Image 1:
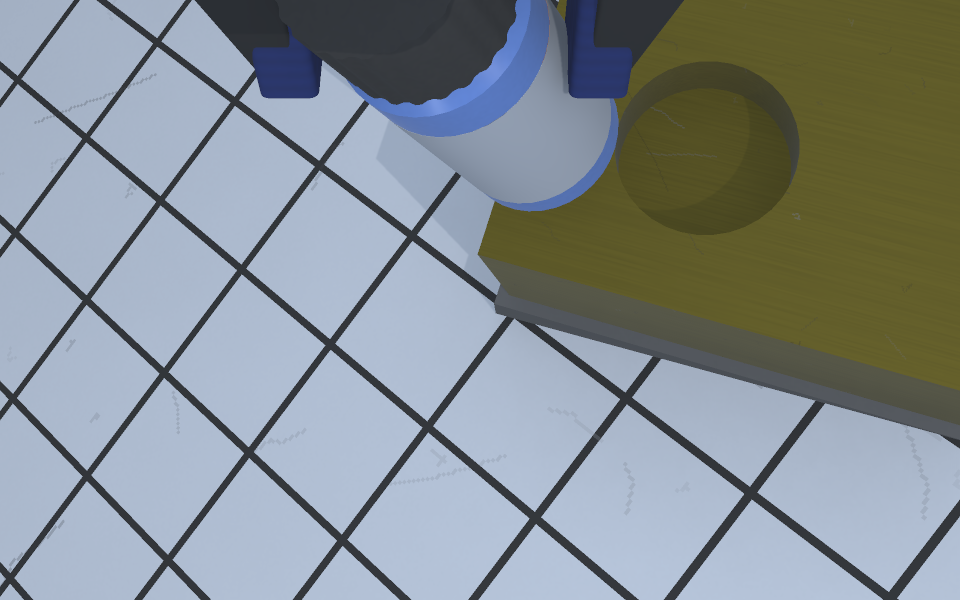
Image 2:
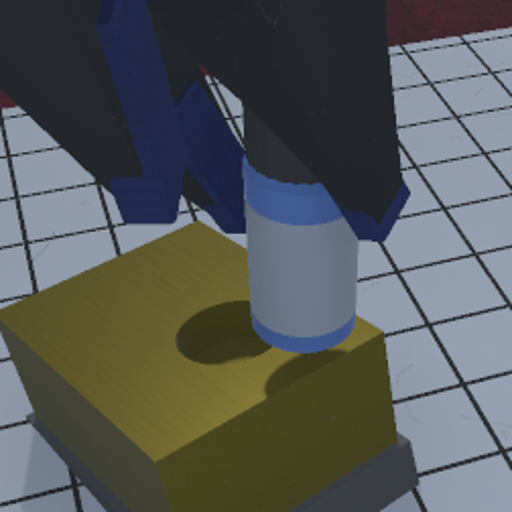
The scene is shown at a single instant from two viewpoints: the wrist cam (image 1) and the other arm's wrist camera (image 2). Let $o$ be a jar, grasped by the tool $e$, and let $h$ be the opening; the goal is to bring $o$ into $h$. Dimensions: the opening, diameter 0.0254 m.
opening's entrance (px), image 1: [705, 146]
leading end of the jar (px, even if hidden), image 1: [543, 137]
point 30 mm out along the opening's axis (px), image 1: [714, 65]
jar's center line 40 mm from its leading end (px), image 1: [428, 14]
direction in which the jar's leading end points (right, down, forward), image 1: [0.35, 0.18, 0.92]
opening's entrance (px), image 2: [231, 331]
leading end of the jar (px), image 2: [303, 325]
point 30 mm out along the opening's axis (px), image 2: [202, 214]
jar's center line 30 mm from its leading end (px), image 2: [302, 207]
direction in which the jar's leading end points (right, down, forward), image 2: [-0.08, 0.70, 0.71]
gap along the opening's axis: 8.0 mm
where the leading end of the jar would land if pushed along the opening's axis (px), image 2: [309, 354]
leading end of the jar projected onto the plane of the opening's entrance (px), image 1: [549, 154]
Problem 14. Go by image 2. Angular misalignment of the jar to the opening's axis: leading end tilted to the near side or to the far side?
far side
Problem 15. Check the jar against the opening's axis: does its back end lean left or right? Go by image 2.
right
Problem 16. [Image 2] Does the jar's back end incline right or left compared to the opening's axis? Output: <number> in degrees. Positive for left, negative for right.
-7
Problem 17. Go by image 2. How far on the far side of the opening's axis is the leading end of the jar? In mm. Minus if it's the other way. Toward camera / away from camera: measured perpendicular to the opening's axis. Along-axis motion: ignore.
-15.3
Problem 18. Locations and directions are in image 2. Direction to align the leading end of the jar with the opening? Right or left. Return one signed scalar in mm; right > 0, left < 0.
-15.9
